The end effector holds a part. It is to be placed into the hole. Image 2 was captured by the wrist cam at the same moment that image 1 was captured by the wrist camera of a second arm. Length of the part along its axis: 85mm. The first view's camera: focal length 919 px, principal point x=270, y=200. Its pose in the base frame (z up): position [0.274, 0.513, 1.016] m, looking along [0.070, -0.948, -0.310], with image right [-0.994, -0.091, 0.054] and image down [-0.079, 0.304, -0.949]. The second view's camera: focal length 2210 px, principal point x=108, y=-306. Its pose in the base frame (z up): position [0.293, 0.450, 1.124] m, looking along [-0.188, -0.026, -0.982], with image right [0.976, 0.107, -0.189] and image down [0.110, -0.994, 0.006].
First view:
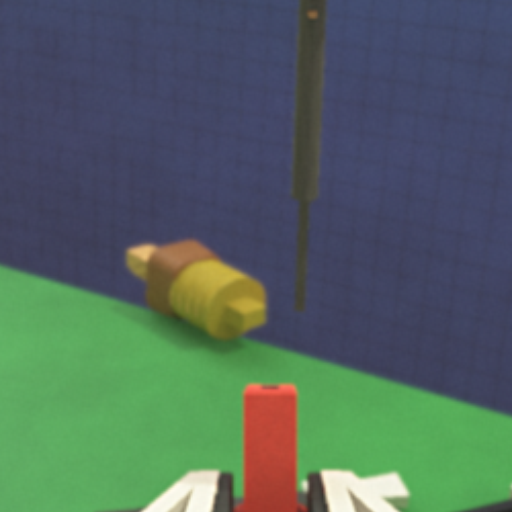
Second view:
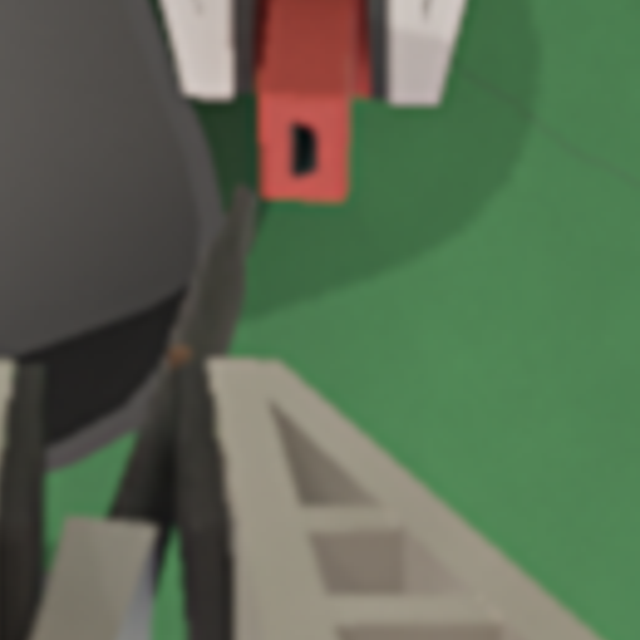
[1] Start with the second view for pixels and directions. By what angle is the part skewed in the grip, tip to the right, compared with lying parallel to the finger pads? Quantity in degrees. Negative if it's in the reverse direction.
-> 10
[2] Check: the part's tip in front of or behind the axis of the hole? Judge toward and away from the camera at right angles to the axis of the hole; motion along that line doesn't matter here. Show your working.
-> The second view: tip at x=245, y=214, hole at x=303, y=150
The first view: tip at x=299, y=306, hole at x=270, y=387
Let g be the gap along the axis, d the offset away from the second view's camera, and s the offset to the right in the second view
s ≈ -3.7 mm
In the second view it looks 4.8 mm out along the axis: 0.61 g + 0.79 d + 0.01 s = 4.8
In the first view it looks 9.7 mm out along the axis: 1.0 g + 0.07 d + 0.01 s = 9.7
Solving: g = 9.8 mm, d = -1.5 mm
So: in front
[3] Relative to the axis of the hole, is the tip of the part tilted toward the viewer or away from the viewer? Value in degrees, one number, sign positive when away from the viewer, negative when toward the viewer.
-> 20
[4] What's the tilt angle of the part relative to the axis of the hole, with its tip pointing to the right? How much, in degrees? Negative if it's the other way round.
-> 4
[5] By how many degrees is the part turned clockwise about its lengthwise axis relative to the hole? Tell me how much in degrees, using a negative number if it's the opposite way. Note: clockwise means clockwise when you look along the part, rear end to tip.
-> 2
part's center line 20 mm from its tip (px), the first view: x=306, y=144
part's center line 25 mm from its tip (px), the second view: x=199, y=351
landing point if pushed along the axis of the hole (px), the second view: x=255, y=129
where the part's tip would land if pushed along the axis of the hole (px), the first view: x=300, y=388
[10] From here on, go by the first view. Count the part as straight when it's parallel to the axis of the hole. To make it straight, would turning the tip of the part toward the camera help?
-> Yes
